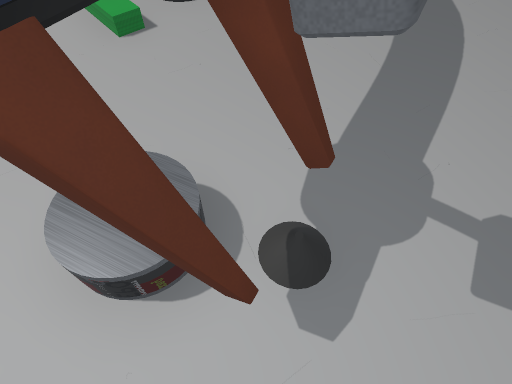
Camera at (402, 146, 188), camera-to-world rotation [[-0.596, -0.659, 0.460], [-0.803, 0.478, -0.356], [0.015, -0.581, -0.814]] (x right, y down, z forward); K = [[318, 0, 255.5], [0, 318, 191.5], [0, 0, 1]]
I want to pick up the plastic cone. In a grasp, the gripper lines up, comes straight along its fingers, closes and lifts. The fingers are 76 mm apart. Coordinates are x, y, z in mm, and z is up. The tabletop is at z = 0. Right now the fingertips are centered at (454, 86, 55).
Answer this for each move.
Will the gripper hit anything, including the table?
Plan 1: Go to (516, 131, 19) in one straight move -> Yes.
